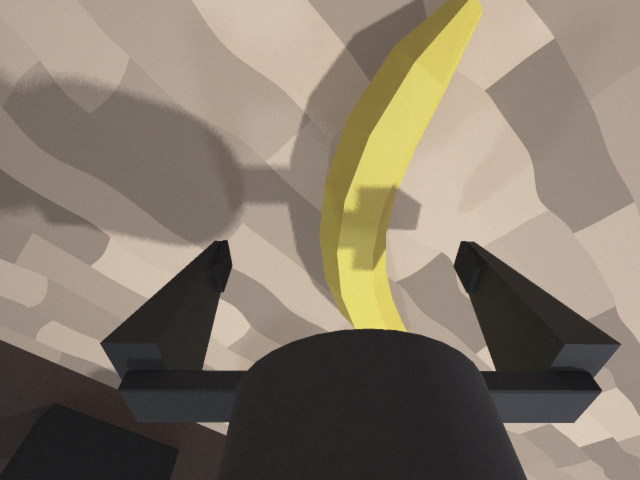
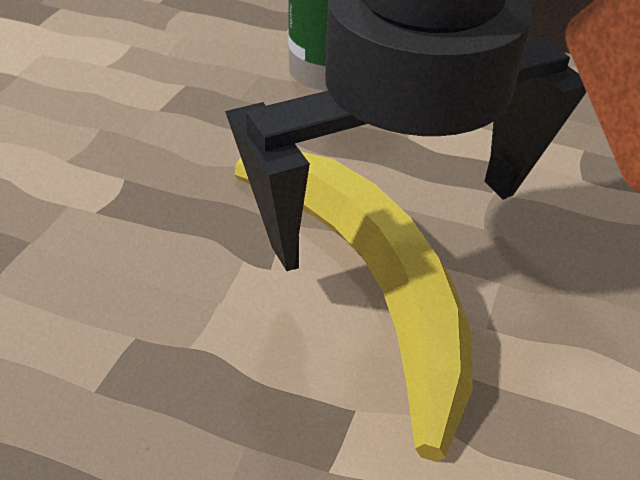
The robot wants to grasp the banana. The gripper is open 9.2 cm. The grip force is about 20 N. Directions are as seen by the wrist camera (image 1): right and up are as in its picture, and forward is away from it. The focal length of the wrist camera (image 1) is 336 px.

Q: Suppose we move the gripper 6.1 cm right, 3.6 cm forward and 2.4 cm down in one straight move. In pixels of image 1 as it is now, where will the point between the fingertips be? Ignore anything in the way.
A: (456, 296)

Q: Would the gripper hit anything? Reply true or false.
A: true

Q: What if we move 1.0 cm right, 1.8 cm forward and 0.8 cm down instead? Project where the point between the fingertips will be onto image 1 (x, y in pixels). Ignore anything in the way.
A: (363, 269)
